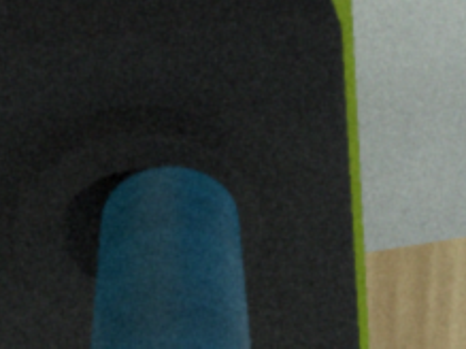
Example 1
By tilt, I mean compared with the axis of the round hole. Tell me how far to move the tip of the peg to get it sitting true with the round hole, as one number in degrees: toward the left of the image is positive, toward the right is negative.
1.7°
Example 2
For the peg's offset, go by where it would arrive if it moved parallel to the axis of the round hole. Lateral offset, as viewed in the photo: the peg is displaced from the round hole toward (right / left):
Right
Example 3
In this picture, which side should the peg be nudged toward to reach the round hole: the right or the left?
It should be nudged toward the left.
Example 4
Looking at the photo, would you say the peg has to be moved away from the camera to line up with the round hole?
Yes
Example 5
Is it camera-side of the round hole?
Yes.
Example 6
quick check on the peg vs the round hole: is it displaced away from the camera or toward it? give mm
toward the camera, 9 mm
